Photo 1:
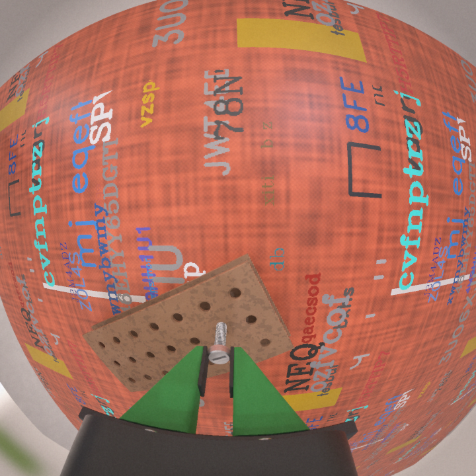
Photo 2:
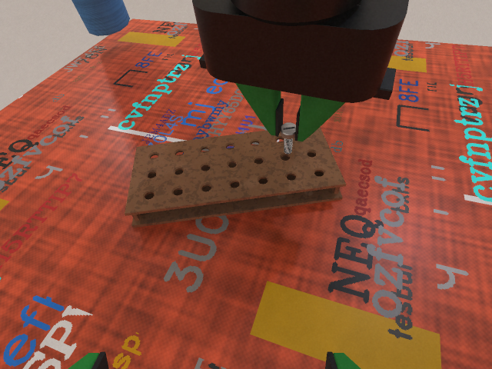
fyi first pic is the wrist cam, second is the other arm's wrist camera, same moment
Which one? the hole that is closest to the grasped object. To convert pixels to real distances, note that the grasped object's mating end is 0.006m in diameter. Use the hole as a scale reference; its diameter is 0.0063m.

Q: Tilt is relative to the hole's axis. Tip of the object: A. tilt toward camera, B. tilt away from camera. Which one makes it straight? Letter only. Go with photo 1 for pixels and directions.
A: B

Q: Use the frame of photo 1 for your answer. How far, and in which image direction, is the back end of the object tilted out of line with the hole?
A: 4° to the right

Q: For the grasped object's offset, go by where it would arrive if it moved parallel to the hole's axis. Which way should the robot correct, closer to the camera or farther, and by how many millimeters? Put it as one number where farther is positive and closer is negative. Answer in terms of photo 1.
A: +6 mm

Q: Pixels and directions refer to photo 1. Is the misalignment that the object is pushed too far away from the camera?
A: No
